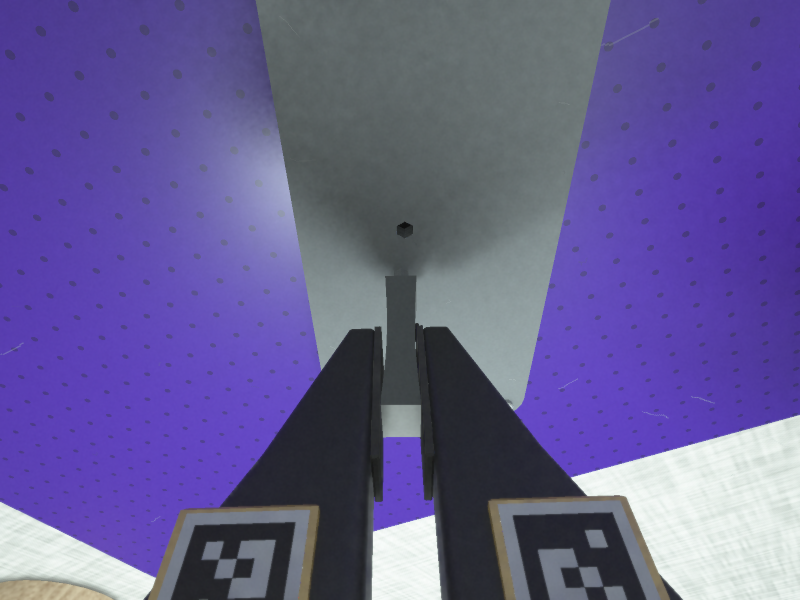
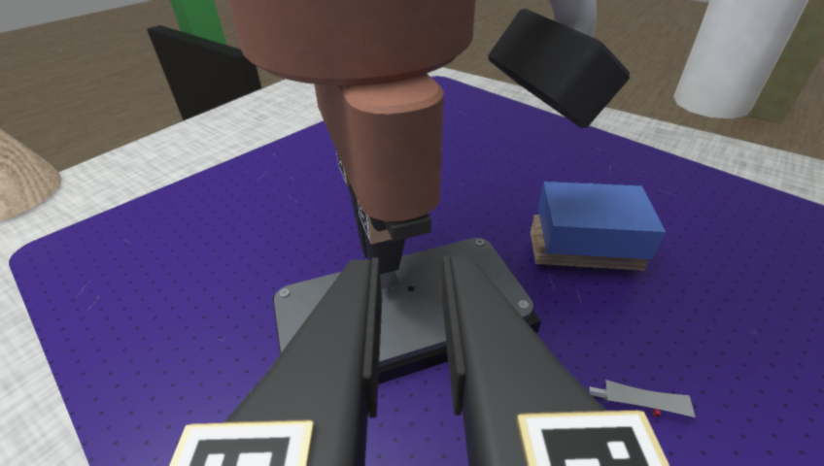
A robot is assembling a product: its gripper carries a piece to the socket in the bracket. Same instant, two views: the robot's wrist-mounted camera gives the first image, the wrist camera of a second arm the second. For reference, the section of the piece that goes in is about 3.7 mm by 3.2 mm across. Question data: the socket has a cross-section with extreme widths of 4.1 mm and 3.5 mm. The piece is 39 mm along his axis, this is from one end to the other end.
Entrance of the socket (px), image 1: (404, 230)
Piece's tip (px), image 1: (401, 274)
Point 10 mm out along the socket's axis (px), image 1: (406, 255)
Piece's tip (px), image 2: (389, 291)
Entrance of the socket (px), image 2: (410, 288)
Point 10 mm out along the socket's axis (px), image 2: (410, 274)
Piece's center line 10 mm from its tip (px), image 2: (386, 277)
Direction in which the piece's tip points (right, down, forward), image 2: [0.10, 0.75, 0.66]
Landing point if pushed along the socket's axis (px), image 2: (389, 292)
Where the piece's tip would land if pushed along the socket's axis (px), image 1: (401, 270)

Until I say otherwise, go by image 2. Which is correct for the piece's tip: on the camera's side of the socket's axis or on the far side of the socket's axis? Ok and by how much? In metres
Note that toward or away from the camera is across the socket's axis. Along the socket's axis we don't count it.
Camera's side, 0.0019 m

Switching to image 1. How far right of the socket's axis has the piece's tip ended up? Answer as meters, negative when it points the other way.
-0.0013

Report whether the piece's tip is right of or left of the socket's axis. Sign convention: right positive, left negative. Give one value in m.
-0.0013
